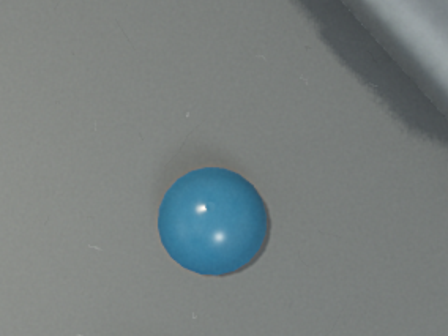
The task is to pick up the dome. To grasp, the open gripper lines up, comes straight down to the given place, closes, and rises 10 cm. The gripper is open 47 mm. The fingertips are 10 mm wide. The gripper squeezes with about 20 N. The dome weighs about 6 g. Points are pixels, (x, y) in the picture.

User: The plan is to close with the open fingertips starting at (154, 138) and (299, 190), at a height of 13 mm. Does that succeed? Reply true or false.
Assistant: false
